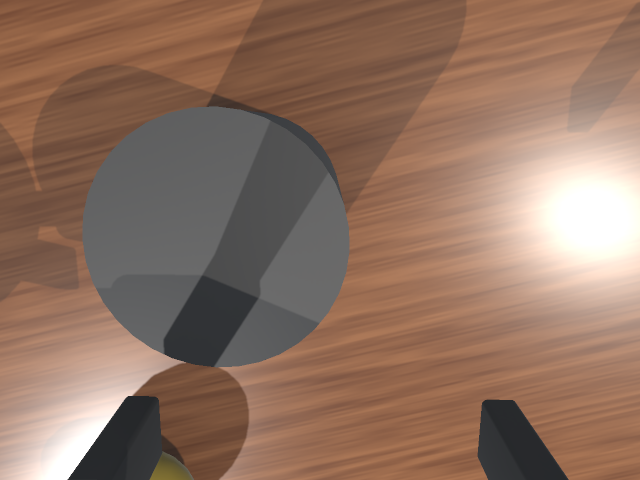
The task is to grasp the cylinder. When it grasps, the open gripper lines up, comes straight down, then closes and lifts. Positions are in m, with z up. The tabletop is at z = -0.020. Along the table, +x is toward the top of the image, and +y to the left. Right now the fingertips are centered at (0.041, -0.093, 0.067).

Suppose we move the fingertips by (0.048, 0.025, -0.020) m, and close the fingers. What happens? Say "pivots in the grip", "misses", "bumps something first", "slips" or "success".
success

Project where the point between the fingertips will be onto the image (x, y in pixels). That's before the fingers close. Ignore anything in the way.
(221, 213)

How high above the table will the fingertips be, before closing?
0.067 m

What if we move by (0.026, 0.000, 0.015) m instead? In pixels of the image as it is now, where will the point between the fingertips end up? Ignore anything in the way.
(319, 352)

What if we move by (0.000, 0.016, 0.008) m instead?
(247, 448)

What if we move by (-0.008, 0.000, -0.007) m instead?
(320, 439)

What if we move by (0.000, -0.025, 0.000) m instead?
(424, 427)

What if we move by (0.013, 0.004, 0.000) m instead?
(302, 378)

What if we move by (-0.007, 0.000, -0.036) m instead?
(320, 381)

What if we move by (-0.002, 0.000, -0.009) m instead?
(320, 414)
